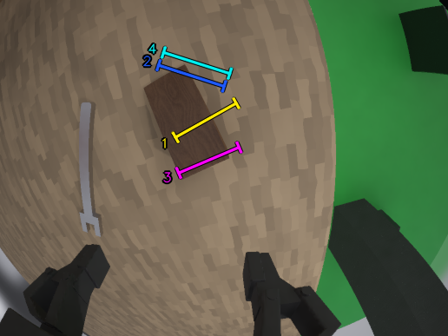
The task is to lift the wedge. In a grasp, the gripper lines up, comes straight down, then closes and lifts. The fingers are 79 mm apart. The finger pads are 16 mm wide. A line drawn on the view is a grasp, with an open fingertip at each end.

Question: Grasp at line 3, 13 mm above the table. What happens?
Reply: It's held firmly, and lifts cleanly.
